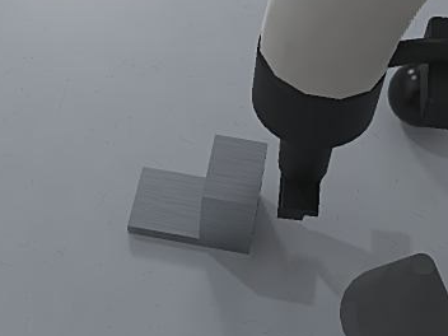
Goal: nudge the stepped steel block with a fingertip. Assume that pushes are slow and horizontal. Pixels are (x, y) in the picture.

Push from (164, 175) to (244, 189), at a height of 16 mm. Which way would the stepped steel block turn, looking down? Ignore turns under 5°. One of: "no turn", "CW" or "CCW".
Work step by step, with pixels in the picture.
In the picture, it goes mostly right.
The center of mass is at (220, 197). Projected to the push's height, it's at (220, 206).
The push's line passes above the center of mass.
Pushing right, above the center of mass, turns it clockwise.
Answer: CW
